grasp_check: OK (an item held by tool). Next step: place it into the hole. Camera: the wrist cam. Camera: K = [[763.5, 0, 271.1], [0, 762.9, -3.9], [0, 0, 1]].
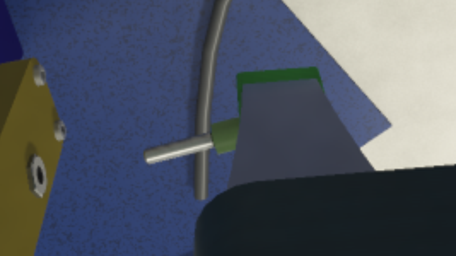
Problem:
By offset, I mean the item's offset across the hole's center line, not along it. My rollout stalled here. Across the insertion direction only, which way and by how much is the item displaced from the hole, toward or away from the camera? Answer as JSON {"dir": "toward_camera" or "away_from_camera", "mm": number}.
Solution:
{"dir": "toward_camera", "mm": 2.2}
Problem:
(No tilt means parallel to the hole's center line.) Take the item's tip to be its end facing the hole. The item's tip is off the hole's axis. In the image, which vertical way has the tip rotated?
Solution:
Down
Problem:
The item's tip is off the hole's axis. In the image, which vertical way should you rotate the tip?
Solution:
Up
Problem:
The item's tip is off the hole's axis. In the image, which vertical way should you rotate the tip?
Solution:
Up
